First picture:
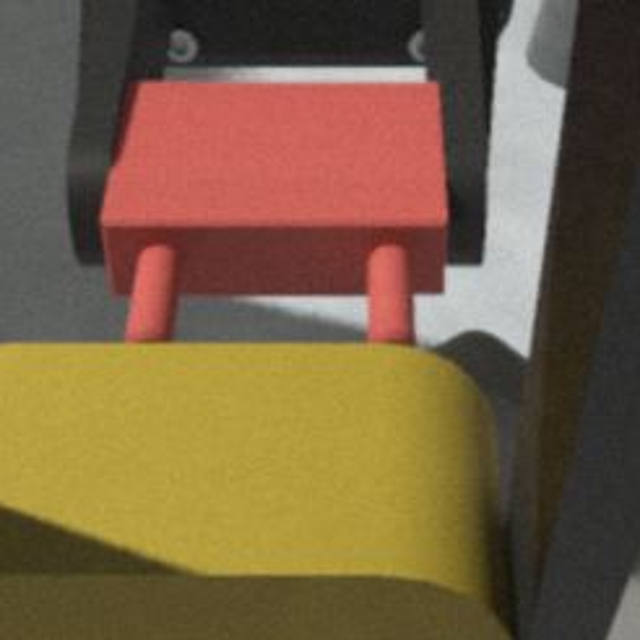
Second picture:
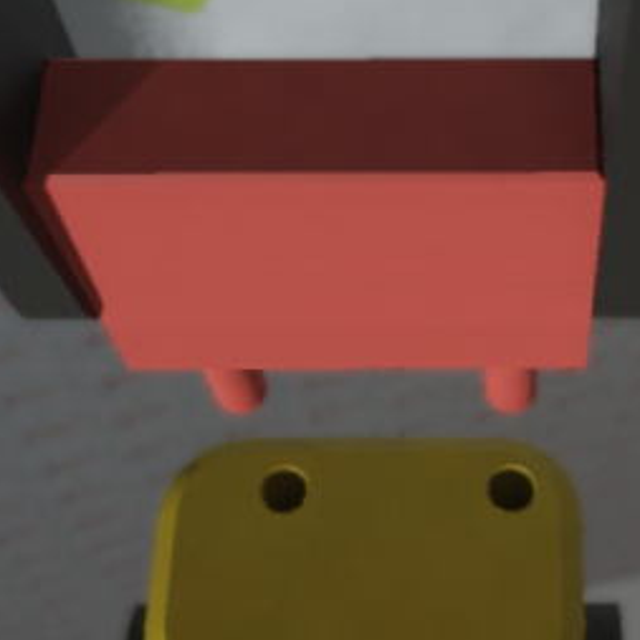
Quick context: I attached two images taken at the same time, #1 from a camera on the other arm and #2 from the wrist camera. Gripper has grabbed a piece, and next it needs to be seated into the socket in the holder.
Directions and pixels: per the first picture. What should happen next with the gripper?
It's lined up and straight, so slide it straight in.
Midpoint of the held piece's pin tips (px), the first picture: (270, 352)
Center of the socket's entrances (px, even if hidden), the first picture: (256, 545)
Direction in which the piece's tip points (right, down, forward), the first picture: [0.00, 0.74, -0.67]
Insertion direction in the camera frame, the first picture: [0.00, 0.74, -0.67]
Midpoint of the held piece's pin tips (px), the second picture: (377, 391)
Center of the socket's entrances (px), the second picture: (397, 489)
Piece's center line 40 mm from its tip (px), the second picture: (317, 118)
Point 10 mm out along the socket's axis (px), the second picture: (390, 453)
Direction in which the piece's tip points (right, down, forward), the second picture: [0.00, 0.47, 0.88]
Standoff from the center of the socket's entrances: 24.1 mm
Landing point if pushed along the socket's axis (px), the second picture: (397, 489)
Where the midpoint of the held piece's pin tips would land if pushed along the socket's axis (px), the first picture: (256, 545)
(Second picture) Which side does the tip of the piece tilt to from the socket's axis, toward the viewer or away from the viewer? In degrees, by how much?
0°
